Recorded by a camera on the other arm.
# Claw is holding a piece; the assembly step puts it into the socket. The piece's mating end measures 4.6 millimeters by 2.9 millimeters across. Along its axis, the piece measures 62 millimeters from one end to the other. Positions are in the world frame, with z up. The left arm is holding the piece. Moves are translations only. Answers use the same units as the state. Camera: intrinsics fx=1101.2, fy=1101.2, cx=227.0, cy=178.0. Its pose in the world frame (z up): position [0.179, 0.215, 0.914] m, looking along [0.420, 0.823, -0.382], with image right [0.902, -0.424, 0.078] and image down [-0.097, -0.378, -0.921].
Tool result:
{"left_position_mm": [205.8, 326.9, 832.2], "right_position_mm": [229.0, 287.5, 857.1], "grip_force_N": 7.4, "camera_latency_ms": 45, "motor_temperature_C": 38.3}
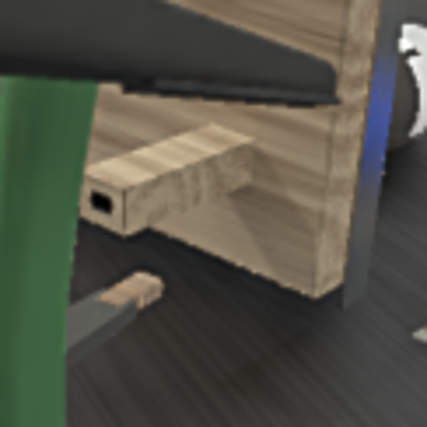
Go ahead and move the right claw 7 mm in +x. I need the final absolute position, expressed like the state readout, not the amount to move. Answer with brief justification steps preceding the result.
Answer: Now at [229.0, 287.5, 857.1]
Move by [7.0, 0.0, 0.0]
x: 229.0 + 7.0 = 236.0
y: 287.5 + 0.0 = 287.5
z: 857.1 + 0.0 = 857.1
=> [236.0, 287.5, 857.1]
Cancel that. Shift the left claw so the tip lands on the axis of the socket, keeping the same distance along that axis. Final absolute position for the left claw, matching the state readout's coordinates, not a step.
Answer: [194.1, 350.8, 831.1]
